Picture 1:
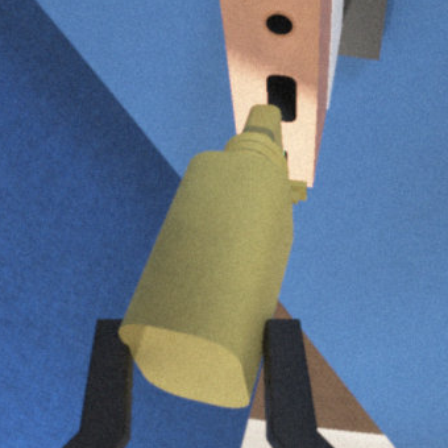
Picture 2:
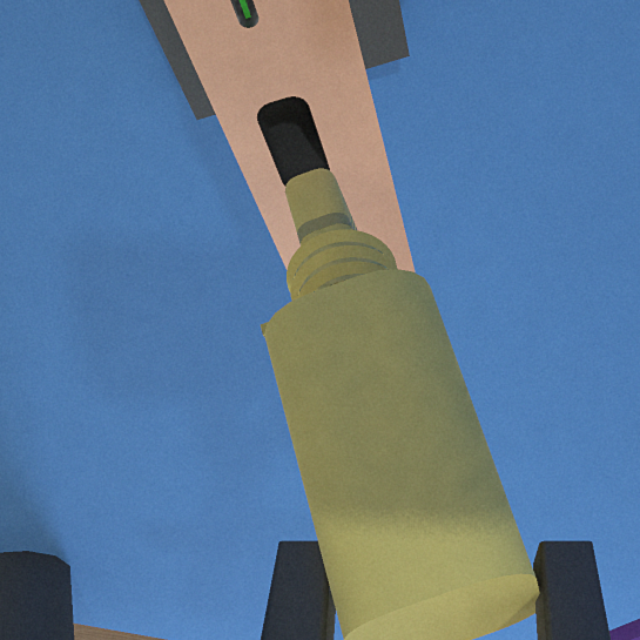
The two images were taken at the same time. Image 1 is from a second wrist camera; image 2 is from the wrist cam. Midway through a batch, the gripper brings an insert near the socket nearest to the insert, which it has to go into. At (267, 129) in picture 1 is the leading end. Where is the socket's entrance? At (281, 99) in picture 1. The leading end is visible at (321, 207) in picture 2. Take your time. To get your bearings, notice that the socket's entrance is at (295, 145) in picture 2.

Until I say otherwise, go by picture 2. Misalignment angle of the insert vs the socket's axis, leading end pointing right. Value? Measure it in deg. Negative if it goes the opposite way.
-2

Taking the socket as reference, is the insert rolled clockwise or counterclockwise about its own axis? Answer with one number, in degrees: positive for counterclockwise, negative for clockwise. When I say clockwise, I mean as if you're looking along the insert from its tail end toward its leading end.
3

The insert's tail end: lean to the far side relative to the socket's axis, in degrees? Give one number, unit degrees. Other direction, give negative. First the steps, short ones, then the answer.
Leading end at (321, 207)
50 mm back along its center line: (413, 498)
If it were straight, that would be at (399, 487)
The difference has a component of 16.5 px to the far side
At about 3.29 px/mm, that's 16.5 / 3.29 = 5.0 mm
Its tail end leans asin(5.0 / 50) = 6° that way, so its leading end points to the near side
So: 6

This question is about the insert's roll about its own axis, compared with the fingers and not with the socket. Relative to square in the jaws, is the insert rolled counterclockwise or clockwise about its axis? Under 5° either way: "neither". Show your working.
Across its leading end, its midline runs from (298, 216) to (343, 199)
Square in the fingers, that would run from (298, 213) to (344, 202)
So it's rolled about 9° counterclockwise
So: counterclockwise

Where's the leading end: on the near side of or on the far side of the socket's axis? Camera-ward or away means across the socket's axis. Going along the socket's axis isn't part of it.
far side

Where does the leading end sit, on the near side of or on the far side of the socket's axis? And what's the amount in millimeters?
far side, 1.7 mm

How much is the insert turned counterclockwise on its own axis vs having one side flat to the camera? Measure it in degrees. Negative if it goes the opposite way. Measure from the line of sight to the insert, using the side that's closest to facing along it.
5

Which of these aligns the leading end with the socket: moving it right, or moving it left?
left

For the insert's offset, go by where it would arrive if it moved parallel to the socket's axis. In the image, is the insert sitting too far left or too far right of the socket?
Right
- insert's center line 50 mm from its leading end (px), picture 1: (213, 296)
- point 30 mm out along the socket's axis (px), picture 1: (259, 188)
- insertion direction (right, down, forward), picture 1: [0.26, -0.86, 0.45]
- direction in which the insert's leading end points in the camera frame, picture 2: [-0.30, -0.87, 0.39]
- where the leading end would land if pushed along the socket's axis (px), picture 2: (305, 151)
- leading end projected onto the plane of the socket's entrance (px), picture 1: (276, 94)
